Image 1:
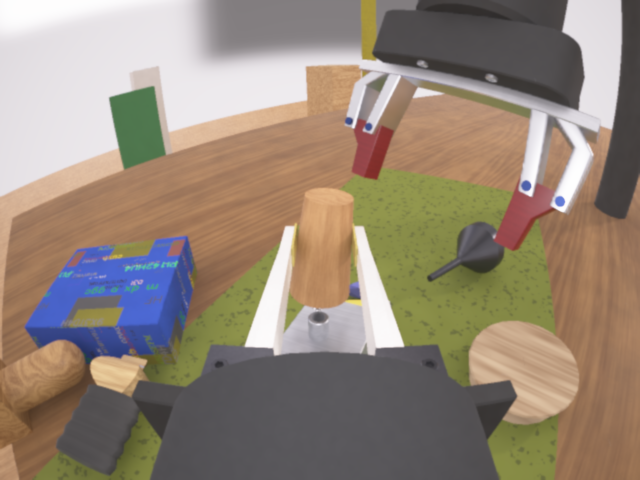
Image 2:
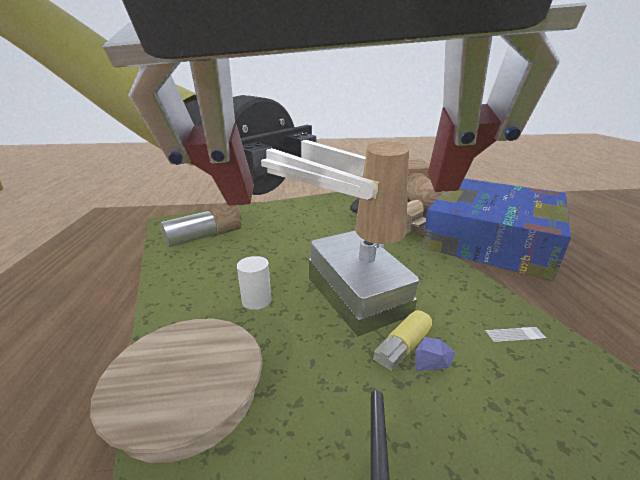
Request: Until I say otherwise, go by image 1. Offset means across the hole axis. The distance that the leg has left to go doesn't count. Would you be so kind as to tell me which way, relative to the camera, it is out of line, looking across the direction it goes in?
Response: Away from the camera
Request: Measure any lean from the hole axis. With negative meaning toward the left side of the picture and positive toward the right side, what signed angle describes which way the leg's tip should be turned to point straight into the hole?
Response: +5°
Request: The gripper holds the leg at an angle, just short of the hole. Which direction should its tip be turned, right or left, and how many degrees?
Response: Right, 5 degrees
